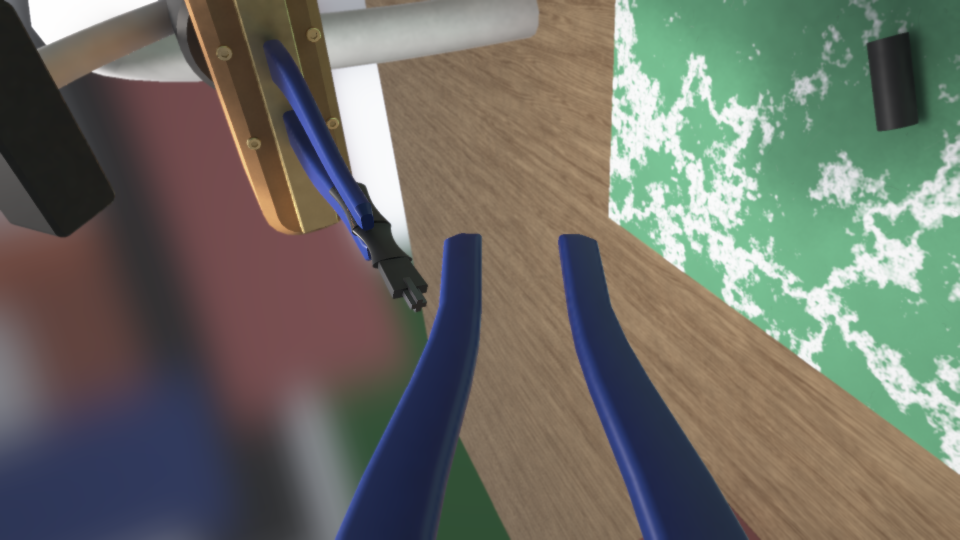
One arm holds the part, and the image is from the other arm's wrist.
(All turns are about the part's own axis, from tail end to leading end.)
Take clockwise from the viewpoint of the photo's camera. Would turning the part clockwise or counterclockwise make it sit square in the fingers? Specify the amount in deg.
Counterclockwise, 14°
